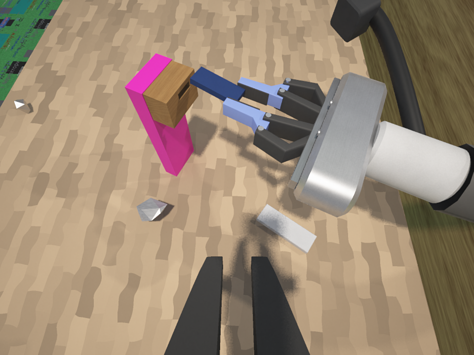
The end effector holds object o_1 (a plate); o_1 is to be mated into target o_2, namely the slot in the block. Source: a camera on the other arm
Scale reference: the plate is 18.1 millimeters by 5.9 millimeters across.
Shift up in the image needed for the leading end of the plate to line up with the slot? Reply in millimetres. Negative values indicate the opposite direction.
-16.3

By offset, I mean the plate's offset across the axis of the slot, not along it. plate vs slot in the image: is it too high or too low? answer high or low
high

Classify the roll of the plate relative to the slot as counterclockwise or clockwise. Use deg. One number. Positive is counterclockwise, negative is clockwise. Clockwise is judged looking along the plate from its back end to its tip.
-3

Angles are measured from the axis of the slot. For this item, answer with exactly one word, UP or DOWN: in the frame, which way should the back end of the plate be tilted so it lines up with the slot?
UP

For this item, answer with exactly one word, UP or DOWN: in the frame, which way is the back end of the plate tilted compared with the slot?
DOWN

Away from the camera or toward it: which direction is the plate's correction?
Away from the camera.

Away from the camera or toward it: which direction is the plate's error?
Toward the camera.
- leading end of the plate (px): (195, 74)
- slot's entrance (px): (184, 90)
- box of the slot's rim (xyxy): [178, 80, 190, 100]
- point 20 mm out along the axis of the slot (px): (203, 97)
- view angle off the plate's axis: 66 deg
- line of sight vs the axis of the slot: 63 deg
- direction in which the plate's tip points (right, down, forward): [-0.86, -0.49, 0.10]
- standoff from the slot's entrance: 8.3 mm
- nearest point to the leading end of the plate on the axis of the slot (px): (192, 93)
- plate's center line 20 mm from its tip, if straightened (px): (215, 82)
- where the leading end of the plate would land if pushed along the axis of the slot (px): (187, 71)
